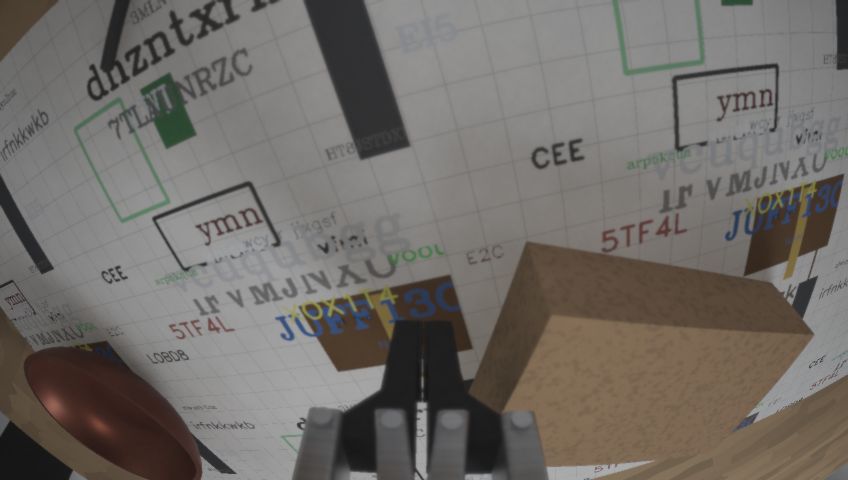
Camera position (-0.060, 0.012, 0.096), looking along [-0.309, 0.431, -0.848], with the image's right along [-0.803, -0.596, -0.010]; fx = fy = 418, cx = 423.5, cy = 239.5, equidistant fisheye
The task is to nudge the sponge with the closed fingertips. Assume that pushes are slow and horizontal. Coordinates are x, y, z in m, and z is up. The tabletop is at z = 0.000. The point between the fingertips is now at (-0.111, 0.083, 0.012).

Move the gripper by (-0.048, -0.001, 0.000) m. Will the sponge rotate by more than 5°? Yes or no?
Yes

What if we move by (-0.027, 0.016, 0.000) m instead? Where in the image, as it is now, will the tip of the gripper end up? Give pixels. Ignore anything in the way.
(459, 401)

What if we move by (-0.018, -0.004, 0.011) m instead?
(482, 387)
